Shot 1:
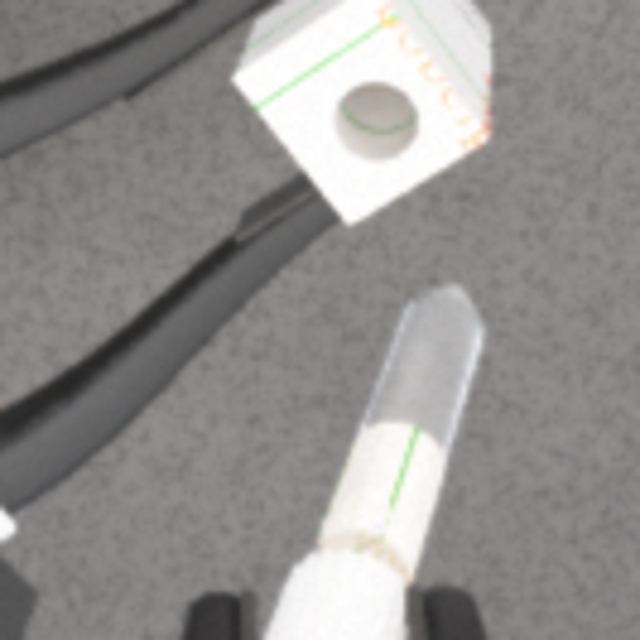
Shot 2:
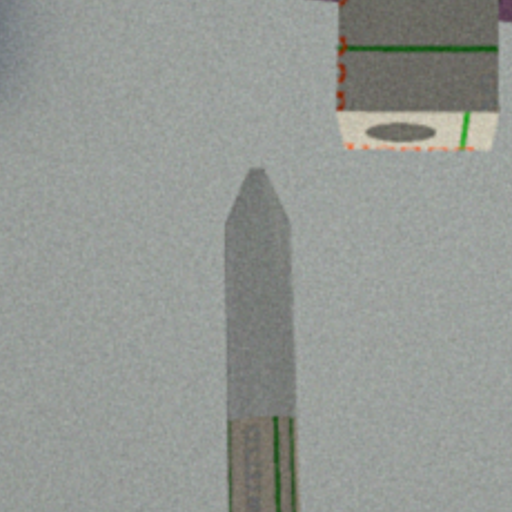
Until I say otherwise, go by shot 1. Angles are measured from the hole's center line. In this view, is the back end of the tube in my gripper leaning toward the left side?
Yes

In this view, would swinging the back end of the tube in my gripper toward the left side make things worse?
Yes

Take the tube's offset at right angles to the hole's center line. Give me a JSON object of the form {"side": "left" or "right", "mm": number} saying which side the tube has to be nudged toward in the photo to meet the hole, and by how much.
{"side": "left", "mm": 11.3}

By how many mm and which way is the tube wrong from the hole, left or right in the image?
11.3 mm right

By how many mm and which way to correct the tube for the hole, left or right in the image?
11.3 mm left

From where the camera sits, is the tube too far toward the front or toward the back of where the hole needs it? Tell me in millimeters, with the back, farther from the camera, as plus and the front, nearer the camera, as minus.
+18.0 mm

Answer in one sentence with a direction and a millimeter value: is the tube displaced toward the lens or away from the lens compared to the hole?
It is displaced 18.0 mm away from the lens.

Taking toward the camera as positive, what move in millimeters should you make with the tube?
18.0 mm
